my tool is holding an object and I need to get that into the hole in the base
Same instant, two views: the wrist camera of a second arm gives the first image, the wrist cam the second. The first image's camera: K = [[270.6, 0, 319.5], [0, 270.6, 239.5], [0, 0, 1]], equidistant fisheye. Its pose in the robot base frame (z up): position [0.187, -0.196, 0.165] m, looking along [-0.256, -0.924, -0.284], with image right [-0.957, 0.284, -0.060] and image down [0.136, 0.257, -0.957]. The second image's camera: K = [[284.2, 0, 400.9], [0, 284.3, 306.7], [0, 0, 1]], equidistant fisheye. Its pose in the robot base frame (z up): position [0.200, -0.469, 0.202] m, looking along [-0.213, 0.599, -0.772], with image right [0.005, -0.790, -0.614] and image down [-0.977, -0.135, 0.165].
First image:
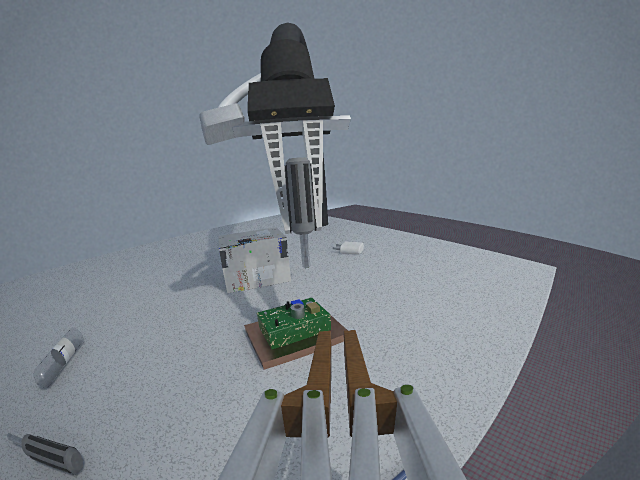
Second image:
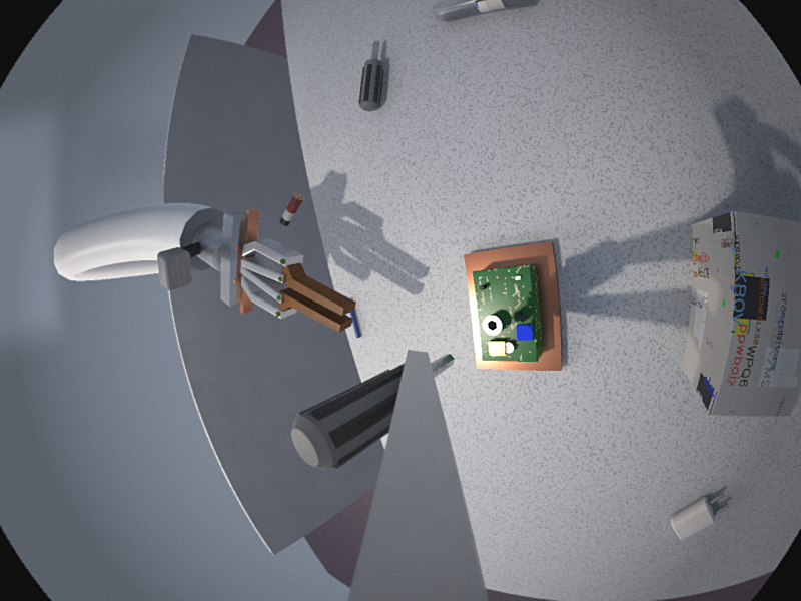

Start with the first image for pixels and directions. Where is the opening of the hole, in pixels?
[297, 306]
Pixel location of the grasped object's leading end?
[306, 267]
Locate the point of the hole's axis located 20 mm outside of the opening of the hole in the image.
[295, 287]
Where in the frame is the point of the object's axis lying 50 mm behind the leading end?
[301, 208]
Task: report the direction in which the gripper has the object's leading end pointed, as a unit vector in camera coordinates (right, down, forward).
[0.07, 0.96, 0.26]
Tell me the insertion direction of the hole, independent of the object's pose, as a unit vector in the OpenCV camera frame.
[0.06, 0.96, 0.28]
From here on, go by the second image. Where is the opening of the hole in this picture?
[492, 325]
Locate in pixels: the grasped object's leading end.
[449, 359]
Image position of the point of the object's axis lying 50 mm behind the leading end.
[389, 398]
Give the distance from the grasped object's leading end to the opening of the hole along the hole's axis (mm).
41.5 mm
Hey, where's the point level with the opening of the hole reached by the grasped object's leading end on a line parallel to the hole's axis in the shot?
[479, 338]
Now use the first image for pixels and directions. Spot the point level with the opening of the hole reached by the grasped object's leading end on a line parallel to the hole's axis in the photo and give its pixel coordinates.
[310, 308]
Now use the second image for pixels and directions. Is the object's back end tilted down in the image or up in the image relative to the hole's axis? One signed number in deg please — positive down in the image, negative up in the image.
-0.2
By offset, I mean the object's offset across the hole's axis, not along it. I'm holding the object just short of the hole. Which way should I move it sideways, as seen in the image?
Right.
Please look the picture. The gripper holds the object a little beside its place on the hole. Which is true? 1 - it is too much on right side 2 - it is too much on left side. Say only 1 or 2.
2
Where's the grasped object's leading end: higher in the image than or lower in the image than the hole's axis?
lower
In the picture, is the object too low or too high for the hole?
It's too low in the picture.
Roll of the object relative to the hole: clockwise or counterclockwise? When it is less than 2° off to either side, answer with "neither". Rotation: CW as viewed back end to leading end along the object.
clockwise
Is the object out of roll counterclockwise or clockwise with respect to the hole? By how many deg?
clockwise, 19.3°
